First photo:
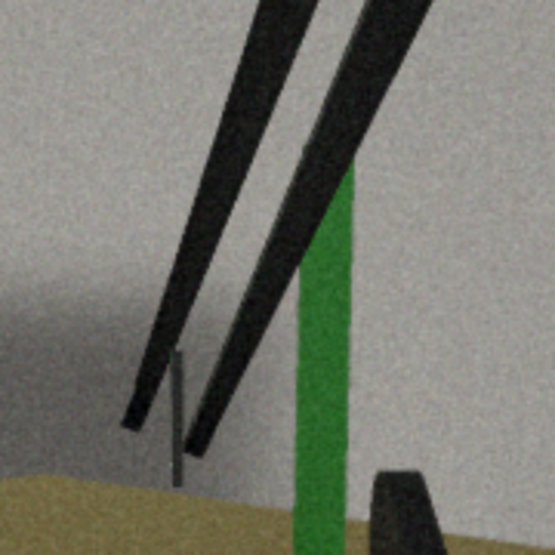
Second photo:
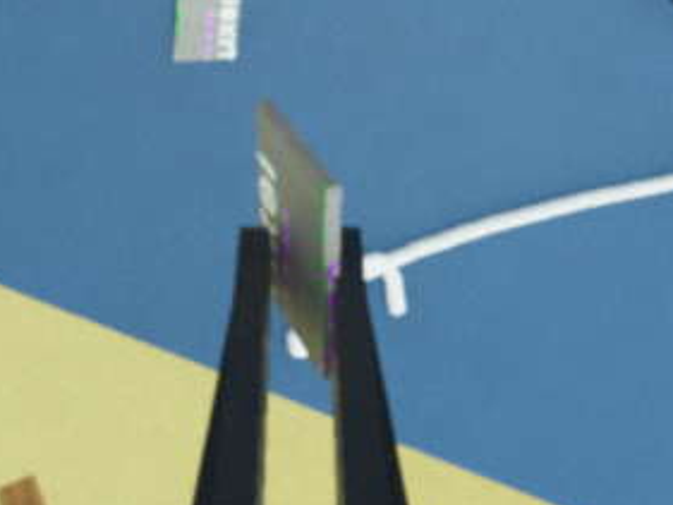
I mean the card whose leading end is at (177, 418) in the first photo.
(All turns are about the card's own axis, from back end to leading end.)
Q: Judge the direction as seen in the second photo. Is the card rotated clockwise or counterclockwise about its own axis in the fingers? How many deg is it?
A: 23° counterclockwise

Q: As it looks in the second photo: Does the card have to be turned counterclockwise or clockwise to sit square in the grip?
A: clockwise
